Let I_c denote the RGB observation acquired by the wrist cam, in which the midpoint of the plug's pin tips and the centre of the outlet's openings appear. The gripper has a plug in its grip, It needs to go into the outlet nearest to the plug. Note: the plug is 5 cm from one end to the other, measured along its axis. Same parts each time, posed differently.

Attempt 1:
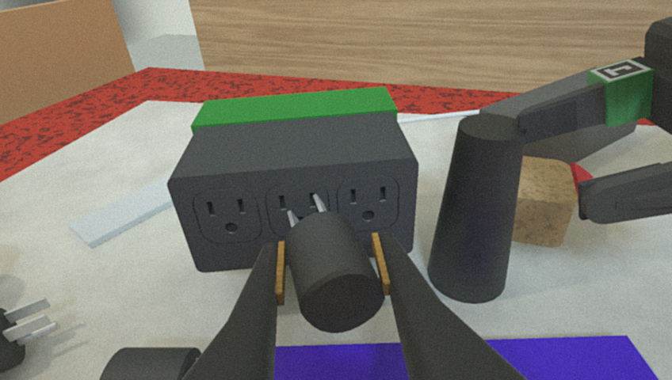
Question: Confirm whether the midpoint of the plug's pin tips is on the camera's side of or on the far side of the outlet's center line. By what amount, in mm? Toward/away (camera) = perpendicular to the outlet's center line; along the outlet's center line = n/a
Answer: 0 mm
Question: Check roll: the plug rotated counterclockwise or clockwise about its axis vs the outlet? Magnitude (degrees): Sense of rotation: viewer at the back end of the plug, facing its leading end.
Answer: Counterclockwise, 26°
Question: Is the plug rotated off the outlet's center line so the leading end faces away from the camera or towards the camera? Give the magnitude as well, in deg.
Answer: Away, 1°
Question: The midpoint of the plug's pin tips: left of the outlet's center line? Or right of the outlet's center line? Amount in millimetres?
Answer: Right, 6 mm
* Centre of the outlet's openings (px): (298, 211)
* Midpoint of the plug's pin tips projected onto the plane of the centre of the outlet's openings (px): (311, 211)

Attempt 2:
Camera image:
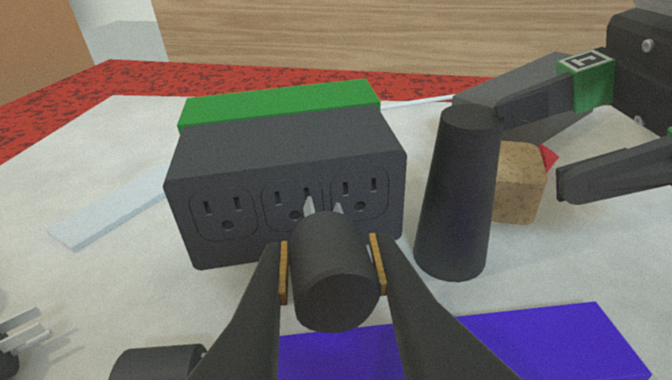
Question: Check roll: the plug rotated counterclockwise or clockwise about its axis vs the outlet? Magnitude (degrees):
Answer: Clockwise, 24°
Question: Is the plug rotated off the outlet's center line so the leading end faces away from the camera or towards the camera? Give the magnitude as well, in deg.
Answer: Away, 3°
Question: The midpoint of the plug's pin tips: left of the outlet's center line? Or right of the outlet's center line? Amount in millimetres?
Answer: Right, 10 mm
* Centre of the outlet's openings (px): (293, 205)
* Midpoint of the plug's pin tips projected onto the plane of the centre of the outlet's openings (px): (314, 202)

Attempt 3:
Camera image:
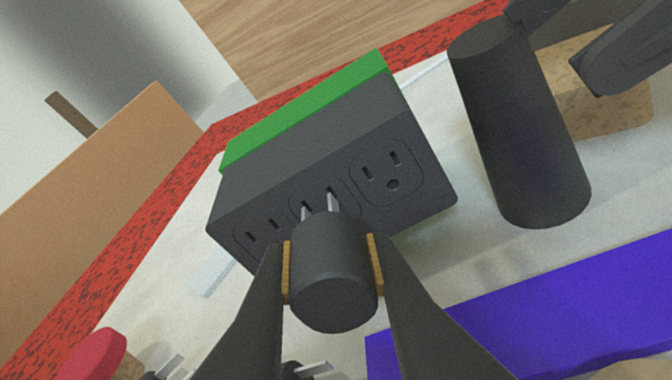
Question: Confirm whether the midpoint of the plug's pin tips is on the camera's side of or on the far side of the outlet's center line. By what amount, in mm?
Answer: 0 mm
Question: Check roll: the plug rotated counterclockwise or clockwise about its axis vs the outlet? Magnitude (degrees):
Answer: 0°
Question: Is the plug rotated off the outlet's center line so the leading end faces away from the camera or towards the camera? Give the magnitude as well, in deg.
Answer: 0°
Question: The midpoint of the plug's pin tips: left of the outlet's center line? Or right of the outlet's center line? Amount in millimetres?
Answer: 0 mm
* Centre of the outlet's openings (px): (325, 208)
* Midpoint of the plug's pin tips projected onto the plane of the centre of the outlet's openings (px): (325, 208)

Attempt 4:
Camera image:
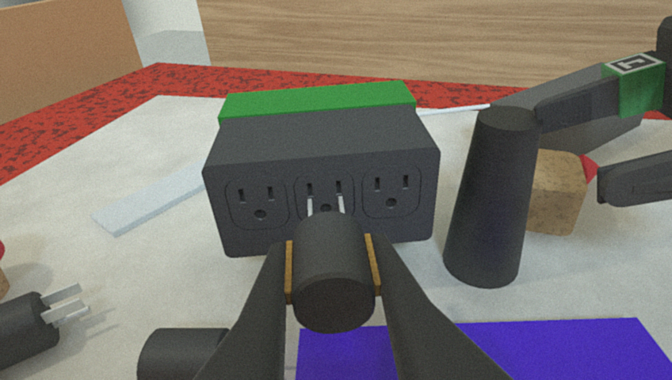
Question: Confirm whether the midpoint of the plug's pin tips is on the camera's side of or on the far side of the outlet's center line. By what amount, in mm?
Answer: 0 mm
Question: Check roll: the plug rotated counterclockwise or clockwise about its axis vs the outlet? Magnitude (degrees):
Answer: 0°
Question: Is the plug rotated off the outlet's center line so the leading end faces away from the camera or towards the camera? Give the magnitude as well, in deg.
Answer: 0°
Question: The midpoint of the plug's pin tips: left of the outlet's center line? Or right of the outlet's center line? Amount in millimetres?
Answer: 0 mm
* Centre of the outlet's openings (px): (325, 198)
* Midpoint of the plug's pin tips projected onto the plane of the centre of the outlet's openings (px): (325, 198)
